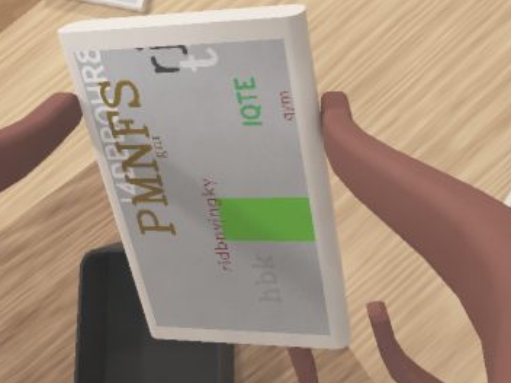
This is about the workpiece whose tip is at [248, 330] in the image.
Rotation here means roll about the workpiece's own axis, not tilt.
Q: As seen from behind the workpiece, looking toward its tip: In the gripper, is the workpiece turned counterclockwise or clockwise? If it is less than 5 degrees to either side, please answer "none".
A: Clockwise
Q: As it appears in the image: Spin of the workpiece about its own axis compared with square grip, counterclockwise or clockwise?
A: Clockwise
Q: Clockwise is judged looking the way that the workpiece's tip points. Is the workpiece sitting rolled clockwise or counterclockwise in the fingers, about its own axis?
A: Clockwise
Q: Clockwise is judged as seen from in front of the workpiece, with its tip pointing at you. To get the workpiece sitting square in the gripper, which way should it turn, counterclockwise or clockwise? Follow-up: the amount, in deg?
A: 12 degrees clockwise
